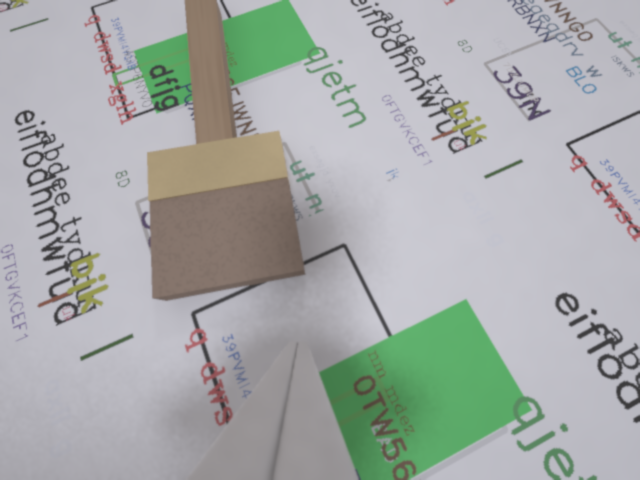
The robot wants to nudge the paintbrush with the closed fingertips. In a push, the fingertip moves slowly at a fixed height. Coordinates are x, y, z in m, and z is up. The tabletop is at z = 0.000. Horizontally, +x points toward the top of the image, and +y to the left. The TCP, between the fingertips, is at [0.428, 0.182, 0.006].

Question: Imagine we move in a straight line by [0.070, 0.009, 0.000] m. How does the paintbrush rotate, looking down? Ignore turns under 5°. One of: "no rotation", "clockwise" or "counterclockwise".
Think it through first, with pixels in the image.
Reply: The push goes from [298, 361] to [283, 205].
In the image, it goes mostly up.
The center of mass is at [219, 158].
The push's line passes right of the center of mass.
Pushing up, right of the center of mass, turns it counterclockwise.
Answer: counterclockwise

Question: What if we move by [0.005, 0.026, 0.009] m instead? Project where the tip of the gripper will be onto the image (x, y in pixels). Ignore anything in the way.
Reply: [230, 350]

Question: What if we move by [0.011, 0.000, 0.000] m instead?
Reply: [299, 332]
